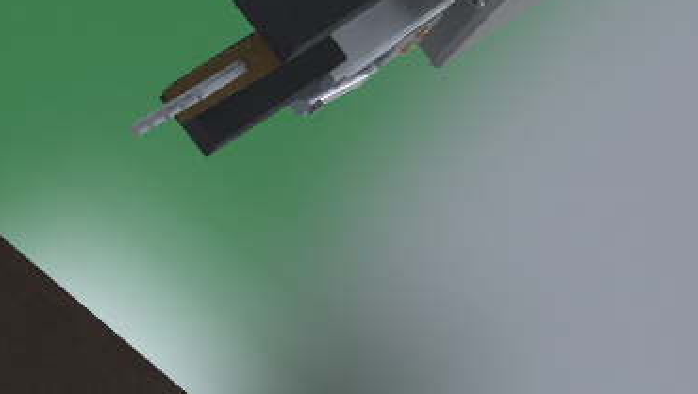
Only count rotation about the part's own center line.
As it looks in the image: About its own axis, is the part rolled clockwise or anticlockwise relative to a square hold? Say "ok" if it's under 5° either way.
clockwise
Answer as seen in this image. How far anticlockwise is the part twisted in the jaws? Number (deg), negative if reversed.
-13
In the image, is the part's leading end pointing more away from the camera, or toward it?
toward
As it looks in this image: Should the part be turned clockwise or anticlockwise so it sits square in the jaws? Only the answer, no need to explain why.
anticlockwise
